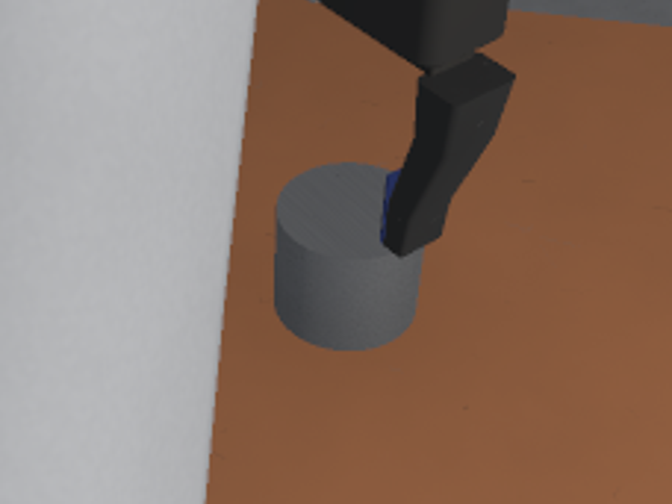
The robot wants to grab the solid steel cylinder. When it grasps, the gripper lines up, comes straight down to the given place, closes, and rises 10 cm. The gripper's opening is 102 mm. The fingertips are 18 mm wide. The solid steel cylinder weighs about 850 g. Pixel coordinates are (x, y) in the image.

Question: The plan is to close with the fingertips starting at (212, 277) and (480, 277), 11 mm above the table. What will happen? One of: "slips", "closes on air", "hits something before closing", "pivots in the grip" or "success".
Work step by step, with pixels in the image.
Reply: Way in: clear.
The fingers overlap it by 35 mm from their tips.
Width at the pads: 54 mm
Once gripped, the pads press on it head-on.
Weight: about 850 g
Center of mass: (348, 256), 1 mm horizontally from the middle of where it's gripped
The pads can hold that.
Answer: success
